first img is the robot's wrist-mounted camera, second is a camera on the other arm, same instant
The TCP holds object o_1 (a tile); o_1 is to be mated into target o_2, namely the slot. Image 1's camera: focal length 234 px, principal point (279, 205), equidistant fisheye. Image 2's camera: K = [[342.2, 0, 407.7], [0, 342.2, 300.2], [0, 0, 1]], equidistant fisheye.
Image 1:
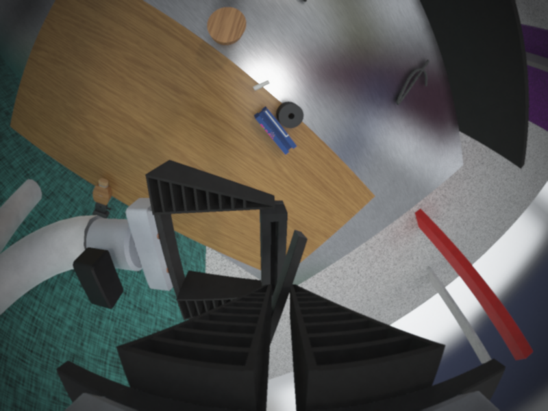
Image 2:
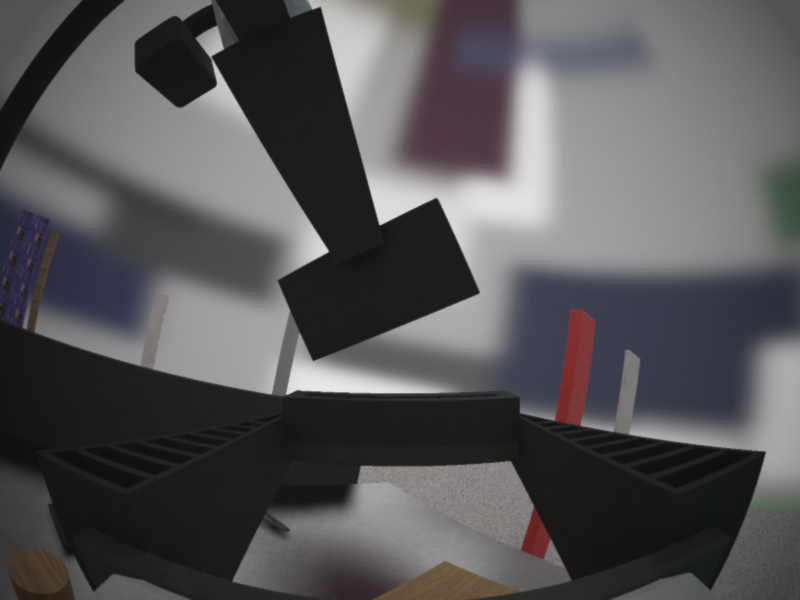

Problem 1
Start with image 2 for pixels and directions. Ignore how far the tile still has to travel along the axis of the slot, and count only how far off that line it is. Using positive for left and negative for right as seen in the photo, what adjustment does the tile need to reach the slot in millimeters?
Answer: -3.9 mm

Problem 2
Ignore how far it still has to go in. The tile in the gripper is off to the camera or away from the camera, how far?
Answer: Away from the camera, 1.9 mm.

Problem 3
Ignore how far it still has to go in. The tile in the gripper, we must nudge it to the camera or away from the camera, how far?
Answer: To the camera, 1.9 mm.

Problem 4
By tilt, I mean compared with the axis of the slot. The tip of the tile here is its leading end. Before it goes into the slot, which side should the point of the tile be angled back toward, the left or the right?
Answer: It should be angled back toward the left.

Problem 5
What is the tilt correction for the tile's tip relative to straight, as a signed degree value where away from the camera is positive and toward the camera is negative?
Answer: -8°

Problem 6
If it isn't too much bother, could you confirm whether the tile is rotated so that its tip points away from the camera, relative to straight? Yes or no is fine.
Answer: Yes

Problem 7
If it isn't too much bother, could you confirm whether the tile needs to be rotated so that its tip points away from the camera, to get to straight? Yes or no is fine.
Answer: No
